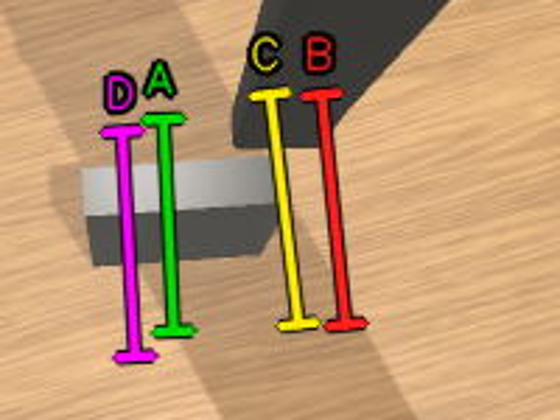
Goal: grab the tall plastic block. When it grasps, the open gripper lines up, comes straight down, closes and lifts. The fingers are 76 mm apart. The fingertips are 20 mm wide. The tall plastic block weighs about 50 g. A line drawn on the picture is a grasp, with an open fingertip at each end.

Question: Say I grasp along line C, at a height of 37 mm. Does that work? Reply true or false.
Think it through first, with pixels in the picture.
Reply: Open fingertips: (270, 94) and (298, 324)
Way in: clear.
The fingers overlap it by 28 mm from their tips.
Width at the pads: 14 mm
Once gripped, the pads press on it head-on.
Weight: about 50 g
Center of mass: (180, 216), 28 mm horizontally from the middle of where it's gripped
The pads can hold that.
Answer: true
